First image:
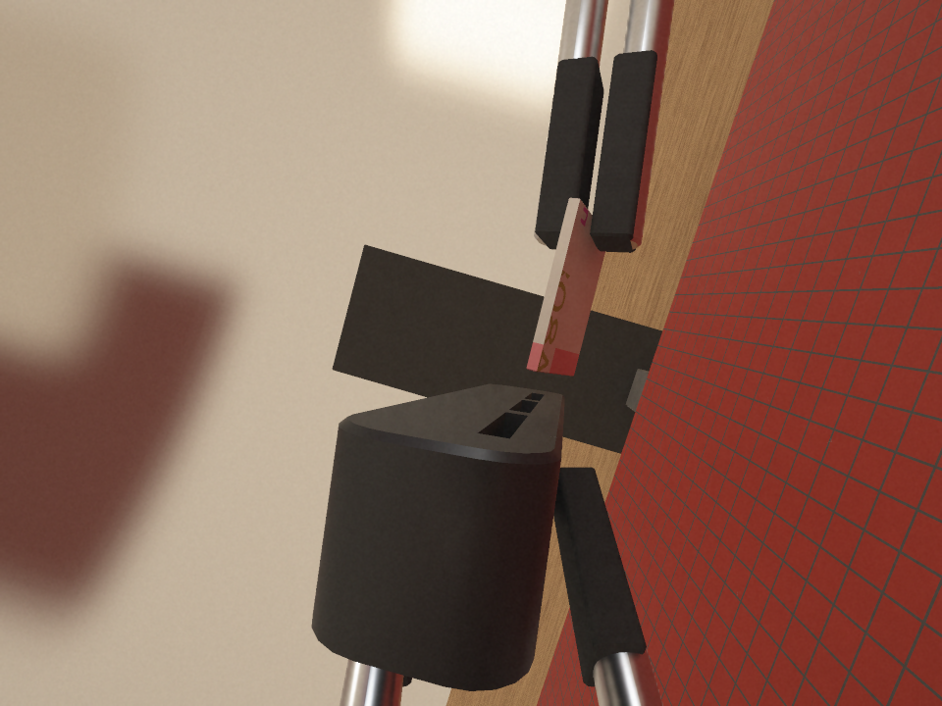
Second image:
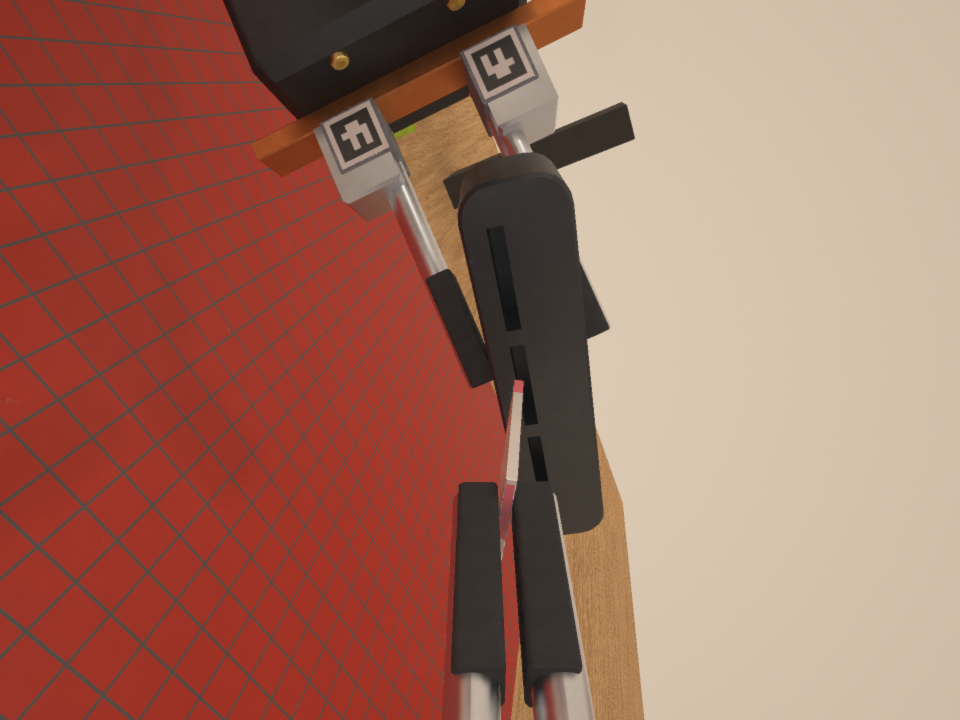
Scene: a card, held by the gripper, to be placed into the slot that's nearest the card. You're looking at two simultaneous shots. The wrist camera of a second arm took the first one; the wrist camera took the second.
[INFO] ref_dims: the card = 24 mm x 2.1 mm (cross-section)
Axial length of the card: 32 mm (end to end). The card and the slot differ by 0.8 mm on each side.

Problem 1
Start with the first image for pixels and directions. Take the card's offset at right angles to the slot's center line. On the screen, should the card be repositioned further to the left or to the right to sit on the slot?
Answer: It should be repositioned further to the left.

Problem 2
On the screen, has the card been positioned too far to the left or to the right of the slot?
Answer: It has been positioned too far to the right.

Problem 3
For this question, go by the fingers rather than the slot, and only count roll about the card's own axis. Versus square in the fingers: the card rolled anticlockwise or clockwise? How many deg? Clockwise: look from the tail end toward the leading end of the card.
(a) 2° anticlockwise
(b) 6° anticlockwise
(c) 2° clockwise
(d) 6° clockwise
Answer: d

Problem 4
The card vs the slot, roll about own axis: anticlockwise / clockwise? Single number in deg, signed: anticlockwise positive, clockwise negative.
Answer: -17

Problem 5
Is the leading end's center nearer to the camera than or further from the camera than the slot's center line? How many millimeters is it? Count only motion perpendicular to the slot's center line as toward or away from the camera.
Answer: 3.6 mm further

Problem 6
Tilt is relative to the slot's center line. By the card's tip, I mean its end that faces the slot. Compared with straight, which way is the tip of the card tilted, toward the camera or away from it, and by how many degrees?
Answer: Away from the camera, 2°
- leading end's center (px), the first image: (552, 373)
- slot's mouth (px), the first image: (525, 405)
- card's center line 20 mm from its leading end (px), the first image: (576, 277)
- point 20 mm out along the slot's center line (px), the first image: (539, 305)
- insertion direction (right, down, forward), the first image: [-0.14, 0.99, 0.00]
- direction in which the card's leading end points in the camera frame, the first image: [-0.24, 0.97, 0.04]
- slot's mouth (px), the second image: (524, 387)
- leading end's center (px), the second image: (512, 418)
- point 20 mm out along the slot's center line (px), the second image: (531, 440)
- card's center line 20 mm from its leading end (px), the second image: (507, 477)
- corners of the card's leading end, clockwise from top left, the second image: (514, 379), (523, 380), (510, 454), (502, 452)
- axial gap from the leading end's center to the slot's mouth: 7.0 mm
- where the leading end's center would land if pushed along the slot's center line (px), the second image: (510, 401)
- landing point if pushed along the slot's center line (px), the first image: (547, 407)

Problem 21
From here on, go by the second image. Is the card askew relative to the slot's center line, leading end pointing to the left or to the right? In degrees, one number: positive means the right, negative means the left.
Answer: 6

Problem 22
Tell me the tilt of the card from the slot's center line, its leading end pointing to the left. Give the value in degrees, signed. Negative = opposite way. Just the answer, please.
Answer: -6
